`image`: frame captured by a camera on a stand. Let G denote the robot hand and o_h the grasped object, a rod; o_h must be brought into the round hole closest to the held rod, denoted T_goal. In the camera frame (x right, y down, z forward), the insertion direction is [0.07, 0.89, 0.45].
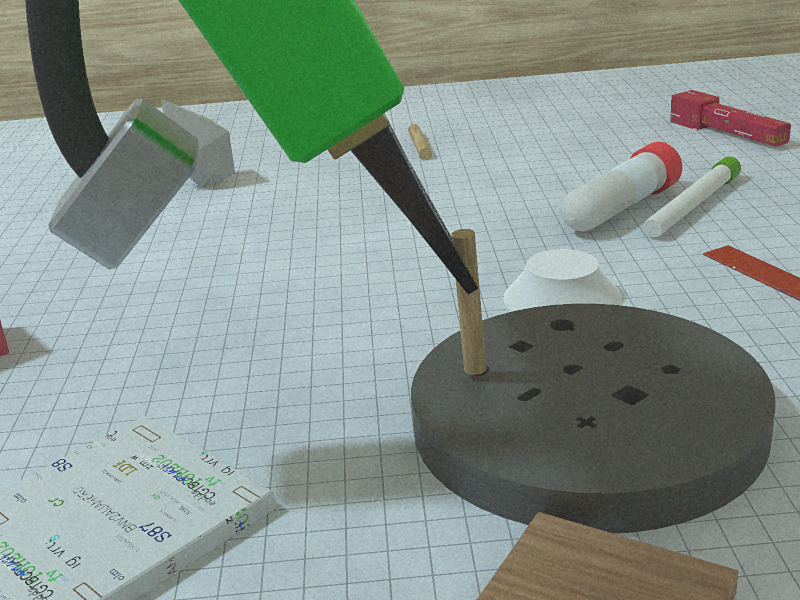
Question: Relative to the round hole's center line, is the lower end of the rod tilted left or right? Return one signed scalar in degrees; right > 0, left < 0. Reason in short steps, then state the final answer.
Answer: Lower end at [475, 368]
50 mm back along its center line: [463, 237]
If it were straight, that would be at [469, 236]
The difference has a component of 6.0 px left
At about 3.08 px/mm, that's 6.0 / 3.08 = 1.9 mm
Its rear end leans asin(1.9 / 50) = 2° that way, so its lower end points right
=> 2
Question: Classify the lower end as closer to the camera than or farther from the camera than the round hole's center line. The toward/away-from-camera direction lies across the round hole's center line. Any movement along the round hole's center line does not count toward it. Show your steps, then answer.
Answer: Lower end at [475, 368], round hole at [478, 369]
Gap along the axis ≈ 3.0 mm
Pushed straight in, it lands at [475, 376]
Its miss has a component of 6.7 px closer to the camera
Scale that way ≈ 1.46 px/mm
Offset = 6.7 / 1.46 = 4.6 mm
=> Closer
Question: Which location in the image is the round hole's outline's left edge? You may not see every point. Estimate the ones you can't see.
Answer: [466, 370]
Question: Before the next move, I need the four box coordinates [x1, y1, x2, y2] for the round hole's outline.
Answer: [466, 363, 489, 375]
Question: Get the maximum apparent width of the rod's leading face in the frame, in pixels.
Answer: 22 px
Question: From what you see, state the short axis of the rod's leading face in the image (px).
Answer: 11 px
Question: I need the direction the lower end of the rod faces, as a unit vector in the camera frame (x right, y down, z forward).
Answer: [0.11, 0.88, 0.45]
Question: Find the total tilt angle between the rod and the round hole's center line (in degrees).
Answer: 2°
